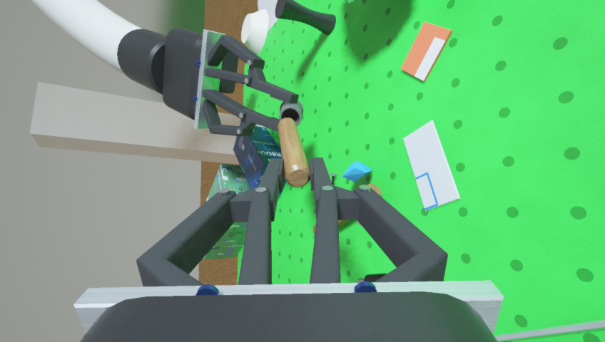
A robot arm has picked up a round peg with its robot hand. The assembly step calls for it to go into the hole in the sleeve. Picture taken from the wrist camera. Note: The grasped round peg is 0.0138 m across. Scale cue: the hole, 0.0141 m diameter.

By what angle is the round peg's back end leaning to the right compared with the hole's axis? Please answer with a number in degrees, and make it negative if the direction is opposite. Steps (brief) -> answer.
Leading end at (287, 125)
50 mm back along its center line: (292, 152)
If it were straight, that would be at (283, 145)
The difference has a component of 9.7 px to the right
At about 1.65 px/mm, that's 9.7 / 1.65 = 5.9 mm
Its back end leans asin(5.9 / 50) = 7° that way, so its leading end points to the left
So: 7

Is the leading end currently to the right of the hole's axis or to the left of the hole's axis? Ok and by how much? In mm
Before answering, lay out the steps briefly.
Leading end at (287, 125), hole at (290, 117)
Gap along the axis ≈ 9.6 mm
Pushed straight in, it lands at (287, 122)
Its miss has a component of 2.7 px to the left
Scale that way ≈ 1.28 px/mm
Offset = 2.7 / 1.28 = 2.1 mm
So: left, 2.1 mm

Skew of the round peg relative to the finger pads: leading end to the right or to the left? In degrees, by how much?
left, 7°

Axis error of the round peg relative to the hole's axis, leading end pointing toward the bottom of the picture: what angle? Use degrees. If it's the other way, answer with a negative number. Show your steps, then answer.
Leading end at (287, 125)
50 mm back along its center line: (292, 152)
If it were straight, that would be at (283, 145)
The difference has a component of 8.0 px toward the bottom of the picture
At about 1.57 px/mm, that's 8.0 / 1.57 = 5.1 mm
Its back end leans asin(5.1 / 50) = 6° that way, so its leading end points toward the top of the picture
So: -6

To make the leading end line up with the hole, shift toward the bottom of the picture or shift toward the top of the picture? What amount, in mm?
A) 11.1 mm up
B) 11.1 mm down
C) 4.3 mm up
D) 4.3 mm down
C
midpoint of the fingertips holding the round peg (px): (296, 166)
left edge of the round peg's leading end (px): (280, 126)
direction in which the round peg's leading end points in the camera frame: [-0.11, -0.46, 0.88]
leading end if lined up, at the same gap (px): (289, 120)
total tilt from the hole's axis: 9°
